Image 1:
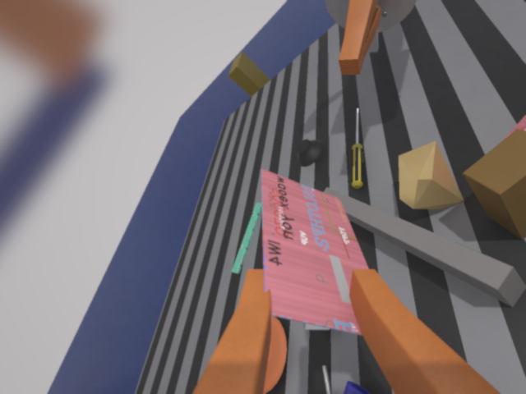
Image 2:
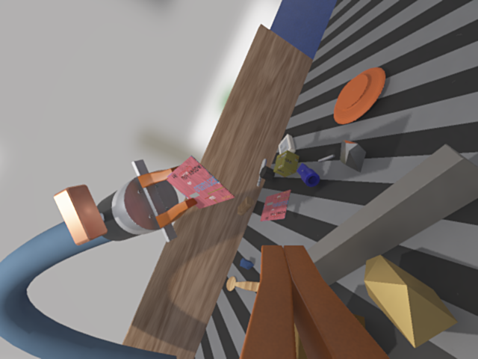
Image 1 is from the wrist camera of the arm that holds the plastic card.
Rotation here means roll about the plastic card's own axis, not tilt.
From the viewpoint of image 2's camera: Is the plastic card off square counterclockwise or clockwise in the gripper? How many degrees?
Counterclockwise, 25°
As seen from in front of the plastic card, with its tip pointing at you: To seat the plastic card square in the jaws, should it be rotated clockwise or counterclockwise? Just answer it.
Clockwise
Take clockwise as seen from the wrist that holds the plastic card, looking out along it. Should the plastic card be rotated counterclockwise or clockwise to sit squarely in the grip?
Counterclockwise
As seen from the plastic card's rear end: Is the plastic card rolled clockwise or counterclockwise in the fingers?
Clockwise
